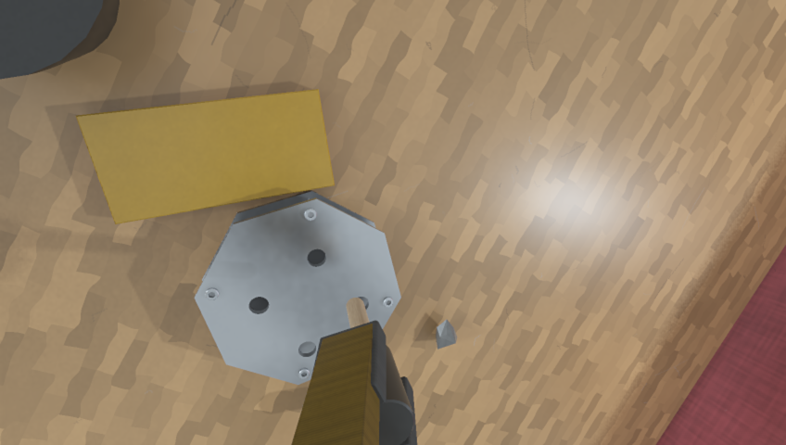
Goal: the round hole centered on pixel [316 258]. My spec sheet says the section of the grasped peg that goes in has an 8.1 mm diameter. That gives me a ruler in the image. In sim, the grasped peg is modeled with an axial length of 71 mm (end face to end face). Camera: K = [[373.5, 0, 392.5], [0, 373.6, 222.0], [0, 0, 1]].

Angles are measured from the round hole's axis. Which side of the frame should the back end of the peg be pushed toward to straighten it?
Right
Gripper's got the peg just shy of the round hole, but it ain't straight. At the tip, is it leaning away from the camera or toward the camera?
Away
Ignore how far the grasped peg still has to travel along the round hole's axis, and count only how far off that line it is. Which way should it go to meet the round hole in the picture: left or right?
Left
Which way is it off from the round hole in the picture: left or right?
Right
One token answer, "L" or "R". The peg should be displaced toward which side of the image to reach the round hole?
L
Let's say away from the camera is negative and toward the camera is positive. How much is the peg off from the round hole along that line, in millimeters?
-14.8 mm
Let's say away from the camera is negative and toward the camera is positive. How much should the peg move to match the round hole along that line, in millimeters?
+14.8 mm
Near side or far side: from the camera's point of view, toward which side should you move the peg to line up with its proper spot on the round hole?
Near side
